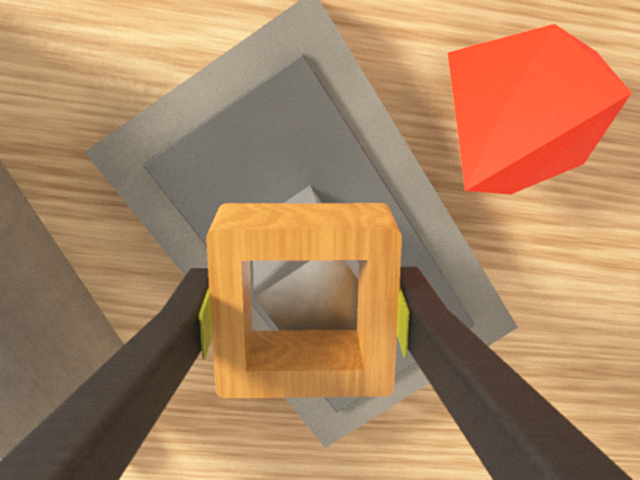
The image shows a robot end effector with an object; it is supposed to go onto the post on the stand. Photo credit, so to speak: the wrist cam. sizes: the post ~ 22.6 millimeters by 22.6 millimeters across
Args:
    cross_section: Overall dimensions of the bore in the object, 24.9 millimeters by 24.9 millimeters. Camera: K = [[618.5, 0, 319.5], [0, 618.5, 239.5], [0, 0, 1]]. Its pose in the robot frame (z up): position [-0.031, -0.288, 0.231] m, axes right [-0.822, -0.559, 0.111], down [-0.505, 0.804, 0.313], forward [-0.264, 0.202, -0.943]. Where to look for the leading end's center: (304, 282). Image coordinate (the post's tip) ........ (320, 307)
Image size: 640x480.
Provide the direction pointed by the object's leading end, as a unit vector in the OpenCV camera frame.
[-0.03, -0.33, 0.94]
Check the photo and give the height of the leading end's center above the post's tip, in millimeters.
2 mm
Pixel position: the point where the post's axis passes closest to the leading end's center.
(321, 311)
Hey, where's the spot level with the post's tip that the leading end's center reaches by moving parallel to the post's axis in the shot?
(303, 278)
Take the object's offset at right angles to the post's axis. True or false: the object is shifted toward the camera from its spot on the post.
True
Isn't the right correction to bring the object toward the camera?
No
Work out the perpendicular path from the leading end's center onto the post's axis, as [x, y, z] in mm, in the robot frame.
[-7.4, 4.1, 0.0]
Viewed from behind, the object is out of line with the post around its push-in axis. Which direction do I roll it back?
Counterclockwise
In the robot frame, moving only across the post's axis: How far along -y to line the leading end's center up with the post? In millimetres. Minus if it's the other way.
-4
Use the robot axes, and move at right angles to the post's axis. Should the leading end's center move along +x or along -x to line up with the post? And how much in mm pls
-x, 7 mm
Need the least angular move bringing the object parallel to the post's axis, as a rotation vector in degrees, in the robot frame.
[4, -3, 0]
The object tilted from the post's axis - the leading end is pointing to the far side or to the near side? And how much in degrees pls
0°
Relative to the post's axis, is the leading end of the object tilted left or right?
Right
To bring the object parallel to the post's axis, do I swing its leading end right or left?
Left
